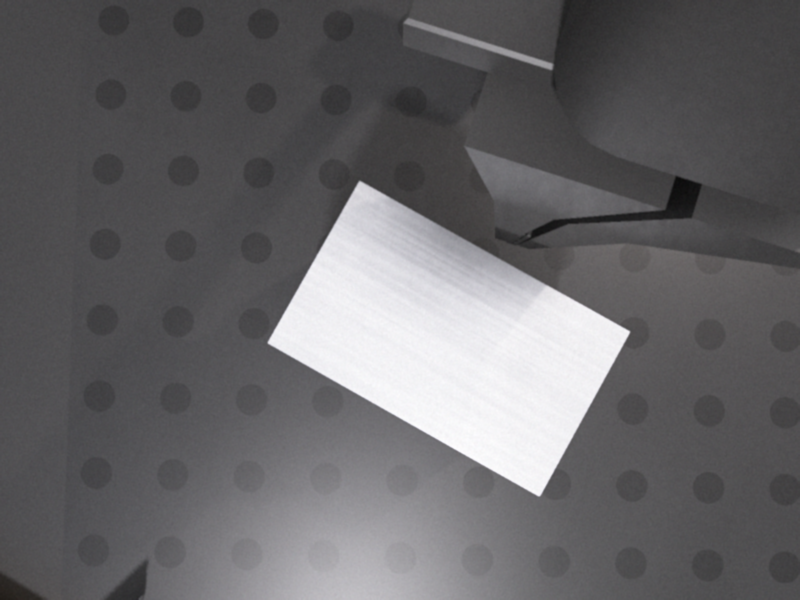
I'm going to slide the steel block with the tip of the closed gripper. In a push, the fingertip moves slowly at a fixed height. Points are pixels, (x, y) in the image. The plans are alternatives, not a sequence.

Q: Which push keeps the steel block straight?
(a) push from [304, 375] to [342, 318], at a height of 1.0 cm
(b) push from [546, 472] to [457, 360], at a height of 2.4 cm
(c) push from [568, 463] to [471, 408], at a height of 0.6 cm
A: (b)
